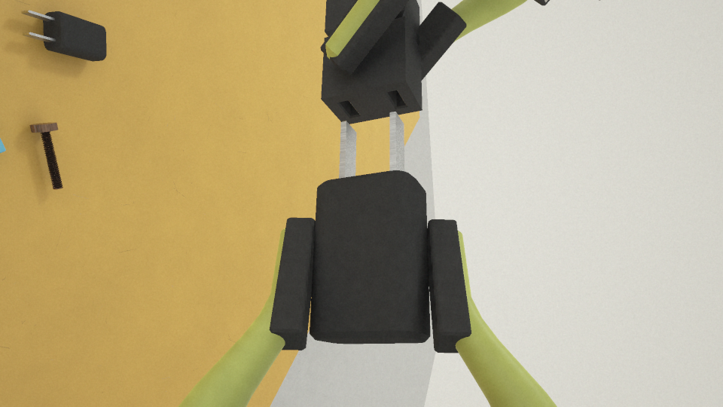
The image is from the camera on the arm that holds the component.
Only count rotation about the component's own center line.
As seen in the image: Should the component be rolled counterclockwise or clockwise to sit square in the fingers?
Clockwise
